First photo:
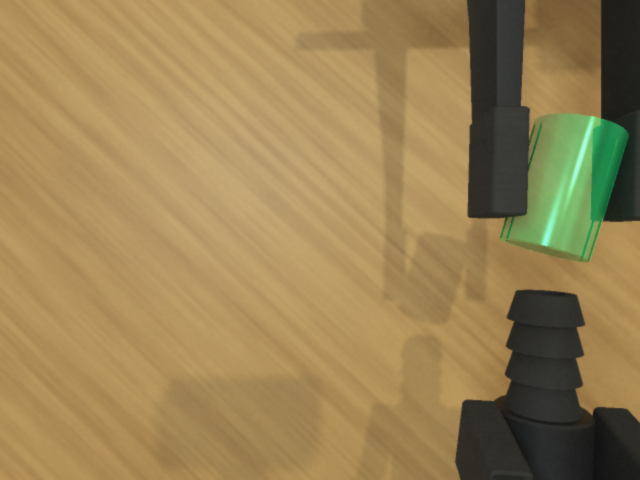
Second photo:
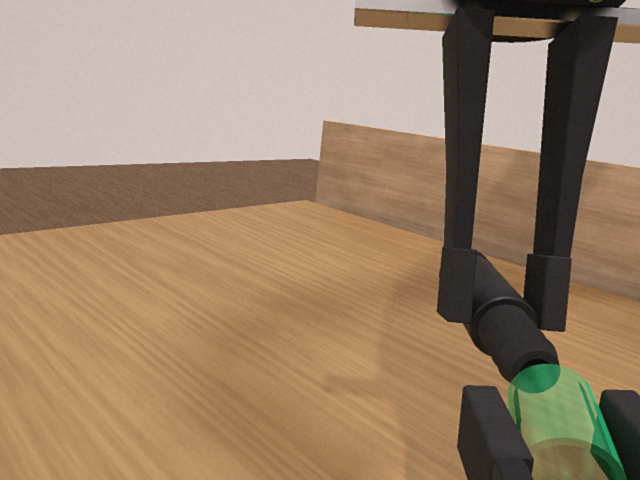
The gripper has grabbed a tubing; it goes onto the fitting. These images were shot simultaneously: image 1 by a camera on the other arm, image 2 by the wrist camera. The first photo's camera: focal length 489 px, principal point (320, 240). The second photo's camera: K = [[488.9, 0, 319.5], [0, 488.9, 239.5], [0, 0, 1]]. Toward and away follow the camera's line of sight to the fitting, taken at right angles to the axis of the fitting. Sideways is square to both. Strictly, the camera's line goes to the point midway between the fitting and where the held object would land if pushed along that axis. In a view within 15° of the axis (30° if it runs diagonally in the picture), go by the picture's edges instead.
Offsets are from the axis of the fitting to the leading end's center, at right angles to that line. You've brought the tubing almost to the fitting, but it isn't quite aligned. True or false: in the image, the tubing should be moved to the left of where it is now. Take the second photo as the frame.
False
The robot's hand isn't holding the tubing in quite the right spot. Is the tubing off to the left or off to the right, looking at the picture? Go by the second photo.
It's off to the left.
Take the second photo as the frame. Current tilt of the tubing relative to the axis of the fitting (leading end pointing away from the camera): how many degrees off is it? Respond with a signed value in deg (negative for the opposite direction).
9
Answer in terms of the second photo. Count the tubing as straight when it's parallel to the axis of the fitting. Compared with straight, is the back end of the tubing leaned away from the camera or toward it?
Toward the camera
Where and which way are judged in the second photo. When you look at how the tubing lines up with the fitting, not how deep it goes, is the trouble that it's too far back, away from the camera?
Yes
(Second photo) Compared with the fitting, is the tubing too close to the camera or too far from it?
Too far
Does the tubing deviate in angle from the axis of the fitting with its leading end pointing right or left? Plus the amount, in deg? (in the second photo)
right, 12°
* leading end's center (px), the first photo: (542, 250)
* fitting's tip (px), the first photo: (545, 293)
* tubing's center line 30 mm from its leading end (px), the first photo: (579, 129)
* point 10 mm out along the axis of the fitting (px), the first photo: (547, 250)
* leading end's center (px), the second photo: (549, 400)
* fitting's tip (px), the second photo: (535, 372)
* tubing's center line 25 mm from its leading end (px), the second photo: (564, 465)
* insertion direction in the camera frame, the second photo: [0.05, -0.26, 0.96]
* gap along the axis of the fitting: 10.0 mm
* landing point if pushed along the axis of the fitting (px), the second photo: (535, 378)
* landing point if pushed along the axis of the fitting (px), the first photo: (541, 292)
